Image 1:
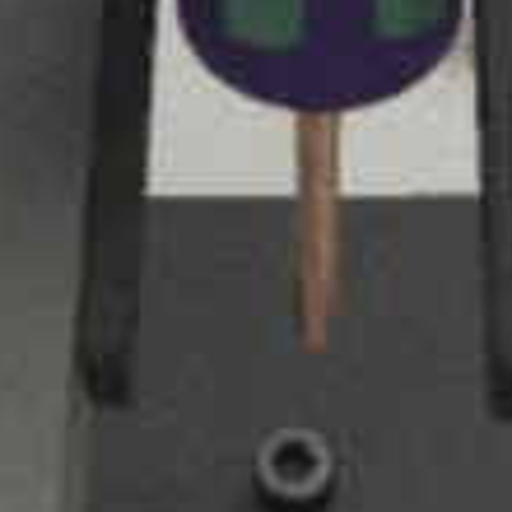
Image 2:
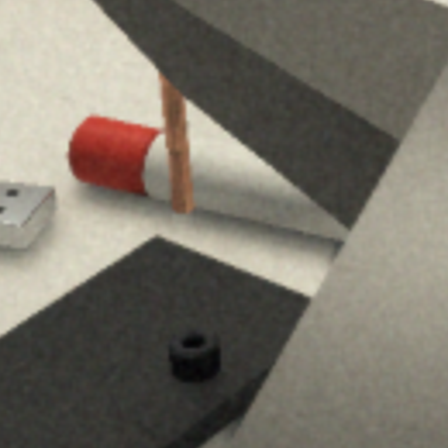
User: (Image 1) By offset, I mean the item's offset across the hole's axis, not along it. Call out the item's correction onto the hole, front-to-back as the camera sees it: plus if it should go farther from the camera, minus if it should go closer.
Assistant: -1.4 mm

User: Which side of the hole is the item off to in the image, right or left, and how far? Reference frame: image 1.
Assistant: Right, 1.7 mm

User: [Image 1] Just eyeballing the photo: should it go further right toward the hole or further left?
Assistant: It should go further left.
